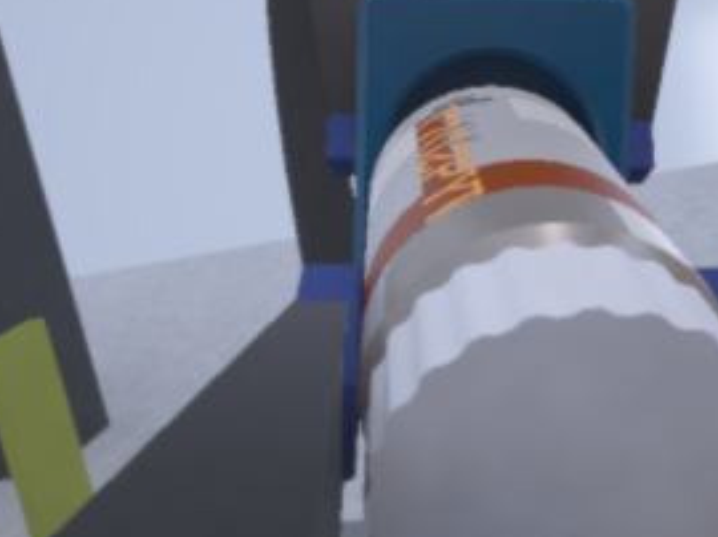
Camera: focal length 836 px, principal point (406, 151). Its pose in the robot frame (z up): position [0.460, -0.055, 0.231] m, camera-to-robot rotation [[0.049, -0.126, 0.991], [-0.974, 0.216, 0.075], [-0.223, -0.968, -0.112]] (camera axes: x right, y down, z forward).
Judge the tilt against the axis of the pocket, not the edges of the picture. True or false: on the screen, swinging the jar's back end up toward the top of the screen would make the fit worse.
False
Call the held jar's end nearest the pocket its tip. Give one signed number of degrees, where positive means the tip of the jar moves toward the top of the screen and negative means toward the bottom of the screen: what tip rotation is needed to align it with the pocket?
-12
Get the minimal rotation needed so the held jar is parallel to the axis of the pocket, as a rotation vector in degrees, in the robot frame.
[0, 13, -2]
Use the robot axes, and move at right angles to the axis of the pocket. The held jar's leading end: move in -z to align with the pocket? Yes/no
no
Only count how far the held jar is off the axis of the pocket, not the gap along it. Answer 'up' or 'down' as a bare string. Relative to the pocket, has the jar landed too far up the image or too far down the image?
down
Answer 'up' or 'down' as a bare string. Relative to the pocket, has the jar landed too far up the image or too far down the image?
down
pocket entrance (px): (491, 162)
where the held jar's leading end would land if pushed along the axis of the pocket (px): (482, 182)
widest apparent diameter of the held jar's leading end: 205 px
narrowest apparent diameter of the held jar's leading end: 190 px
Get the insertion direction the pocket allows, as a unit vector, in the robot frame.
[1.00, 0.00, -0.03]
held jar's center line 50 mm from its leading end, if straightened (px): (504, 271)
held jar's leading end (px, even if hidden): (485, 196)
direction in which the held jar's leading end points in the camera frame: [-0.02, -0.30, 0.95]
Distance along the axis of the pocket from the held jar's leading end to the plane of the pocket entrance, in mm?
Hard to tell from nearly end-on: about 13 to 29 mm. A look from the side would help.
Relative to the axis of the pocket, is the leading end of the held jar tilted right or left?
left
